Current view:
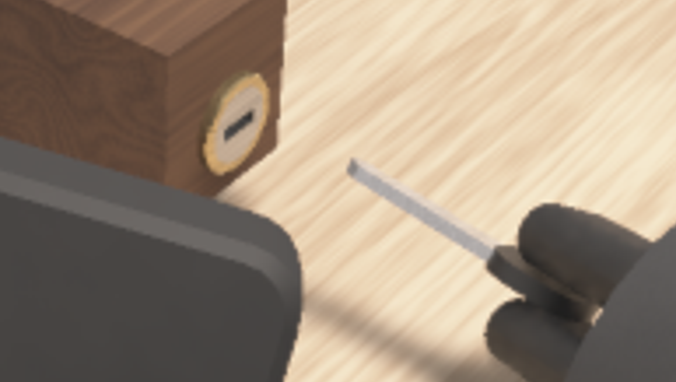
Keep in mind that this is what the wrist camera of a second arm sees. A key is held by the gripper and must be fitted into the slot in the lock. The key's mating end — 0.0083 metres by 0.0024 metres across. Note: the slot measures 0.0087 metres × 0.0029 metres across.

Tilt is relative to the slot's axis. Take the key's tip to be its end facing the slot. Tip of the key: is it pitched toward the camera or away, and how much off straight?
Toward, 2.7°
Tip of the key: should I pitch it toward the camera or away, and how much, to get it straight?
Away, 2.7°
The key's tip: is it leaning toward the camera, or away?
toward
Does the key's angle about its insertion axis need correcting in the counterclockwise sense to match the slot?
Yes.
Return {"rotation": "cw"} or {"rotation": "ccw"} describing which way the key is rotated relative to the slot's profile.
{"rotation": "cw"}
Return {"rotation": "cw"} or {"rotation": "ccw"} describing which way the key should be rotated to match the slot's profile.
{"rotation": "ccw"}
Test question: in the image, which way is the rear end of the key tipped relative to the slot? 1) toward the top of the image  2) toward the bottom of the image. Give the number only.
2
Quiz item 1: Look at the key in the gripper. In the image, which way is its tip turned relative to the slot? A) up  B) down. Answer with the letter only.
A
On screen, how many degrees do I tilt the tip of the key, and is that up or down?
6.8°, down
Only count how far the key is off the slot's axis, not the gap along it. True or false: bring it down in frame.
True
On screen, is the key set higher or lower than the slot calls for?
higher
